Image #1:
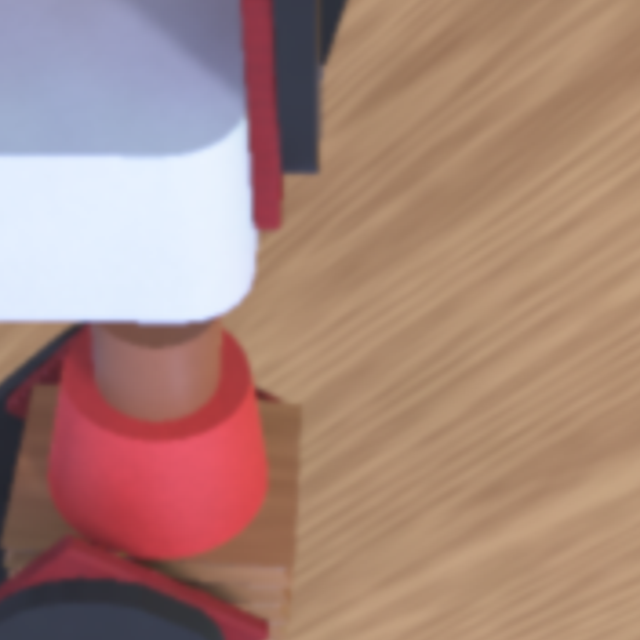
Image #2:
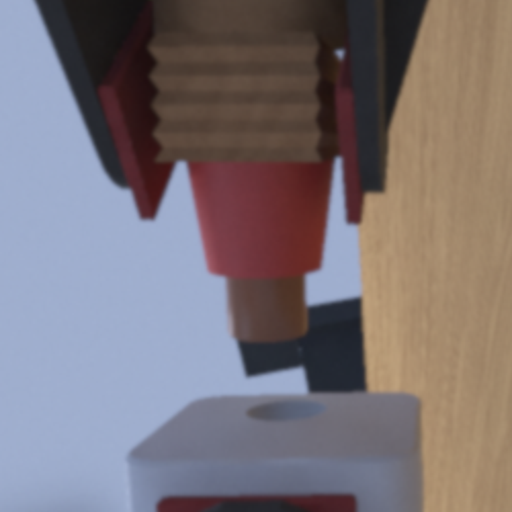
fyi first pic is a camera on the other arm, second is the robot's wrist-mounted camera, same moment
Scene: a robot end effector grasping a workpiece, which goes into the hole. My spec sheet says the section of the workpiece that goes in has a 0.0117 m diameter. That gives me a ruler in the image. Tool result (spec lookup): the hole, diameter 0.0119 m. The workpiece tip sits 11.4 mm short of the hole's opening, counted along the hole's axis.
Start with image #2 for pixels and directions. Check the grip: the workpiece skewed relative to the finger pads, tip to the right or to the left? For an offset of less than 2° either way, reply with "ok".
ok

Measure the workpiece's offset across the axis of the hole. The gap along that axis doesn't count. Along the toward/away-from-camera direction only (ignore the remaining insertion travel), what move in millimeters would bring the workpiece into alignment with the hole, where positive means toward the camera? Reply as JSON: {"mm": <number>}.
{"mm": 1.8}

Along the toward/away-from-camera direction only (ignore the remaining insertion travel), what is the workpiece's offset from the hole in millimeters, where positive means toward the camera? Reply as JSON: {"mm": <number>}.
{"mm": -1.8}

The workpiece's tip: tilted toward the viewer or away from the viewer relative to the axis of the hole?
Away

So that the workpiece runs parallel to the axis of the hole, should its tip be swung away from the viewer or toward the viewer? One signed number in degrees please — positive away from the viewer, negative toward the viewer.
-5.3

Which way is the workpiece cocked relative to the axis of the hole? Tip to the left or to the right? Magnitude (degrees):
Left, 1.2°
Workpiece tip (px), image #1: (156, 301)
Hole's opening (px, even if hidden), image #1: (131, 182)
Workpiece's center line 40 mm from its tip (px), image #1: (159, 551)
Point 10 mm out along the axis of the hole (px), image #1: (143, 270)
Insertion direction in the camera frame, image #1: [-0.04, -0.68, -0.74]
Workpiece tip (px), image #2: (267, 332)
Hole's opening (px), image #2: (286, 410)
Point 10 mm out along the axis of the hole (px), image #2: (282, 343)
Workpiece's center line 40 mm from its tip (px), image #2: (258, 49)
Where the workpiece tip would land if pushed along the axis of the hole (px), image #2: (271, 408)
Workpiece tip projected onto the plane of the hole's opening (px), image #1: (144, 201)
